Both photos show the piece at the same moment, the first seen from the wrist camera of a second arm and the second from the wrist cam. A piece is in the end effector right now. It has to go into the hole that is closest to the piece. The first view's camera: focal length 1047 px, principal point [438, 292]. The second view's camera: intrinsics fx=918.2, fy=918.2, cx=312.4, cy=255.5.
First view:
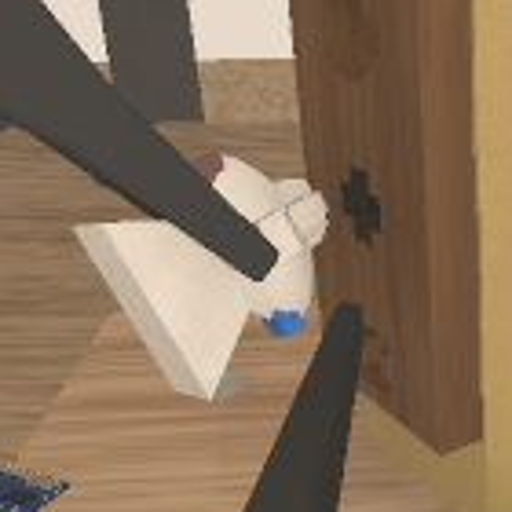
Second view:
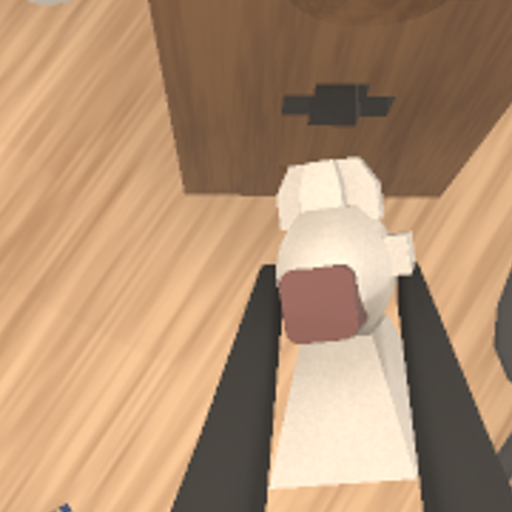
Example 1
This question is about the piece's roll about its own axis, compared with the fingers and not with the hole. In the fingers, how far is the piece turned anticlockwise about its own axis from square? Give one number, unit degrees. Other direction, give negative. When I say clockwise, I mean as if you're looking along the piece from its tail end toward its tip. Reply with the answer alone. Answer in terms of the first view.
10
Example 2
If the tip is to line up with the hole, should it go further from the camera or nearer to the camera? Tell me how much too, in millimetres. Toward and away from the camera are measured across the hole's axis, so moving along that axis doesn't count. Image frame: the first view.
1 mm nearer
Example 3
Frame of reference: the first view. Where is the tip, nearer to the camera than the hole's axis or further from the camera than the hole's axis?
Further
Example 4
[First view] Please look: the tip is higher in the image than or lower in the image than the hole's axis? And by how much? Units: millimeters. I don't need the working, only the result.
4 mm higher
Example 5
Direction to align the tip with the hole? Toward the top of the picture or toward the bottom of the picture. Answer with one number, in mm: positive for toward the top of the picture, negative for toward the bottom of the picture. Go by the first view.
-4
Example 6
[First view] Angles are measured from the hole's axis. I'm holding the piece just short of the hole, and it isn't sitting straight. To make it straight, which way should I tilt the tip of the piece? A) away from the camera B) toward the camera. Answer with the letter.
B
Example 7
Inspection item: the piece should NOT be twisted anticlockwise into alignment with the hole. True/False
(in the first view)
True
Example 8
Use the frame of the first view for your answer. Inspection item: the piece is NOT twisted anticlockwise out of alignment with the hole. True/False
False
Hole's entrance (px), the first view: [360, 206]
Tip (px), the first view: [312, 201]
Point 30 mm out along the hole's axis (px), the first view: [255, 232]
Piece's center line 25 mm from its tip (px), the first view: [235, 251]
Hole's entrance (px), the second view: [337, 106]
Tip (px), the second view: [325, 162]
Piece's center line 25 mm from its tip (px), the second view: [342, 295]
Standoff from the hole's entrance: 12 mm
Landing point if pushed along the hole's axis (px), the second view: [324, 99]
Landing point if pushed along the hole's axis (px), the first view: [354, 191]
